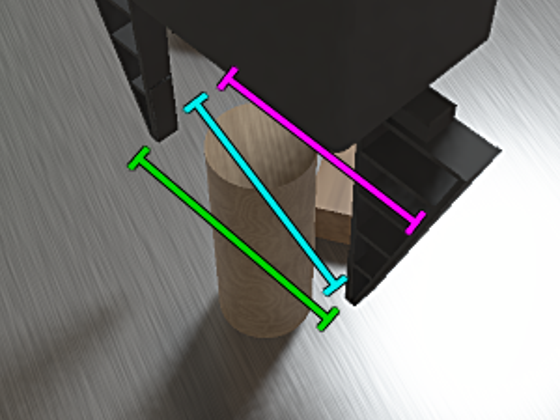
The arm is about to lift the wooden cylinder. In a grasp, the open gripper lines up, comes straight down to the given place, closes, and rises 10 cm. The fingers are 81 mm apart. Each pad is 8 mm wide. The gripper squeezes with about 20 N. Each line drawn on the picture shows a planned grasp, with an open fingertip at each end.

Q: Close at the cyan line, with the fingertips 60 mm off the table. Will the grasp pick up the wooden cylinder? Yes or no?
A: Yes
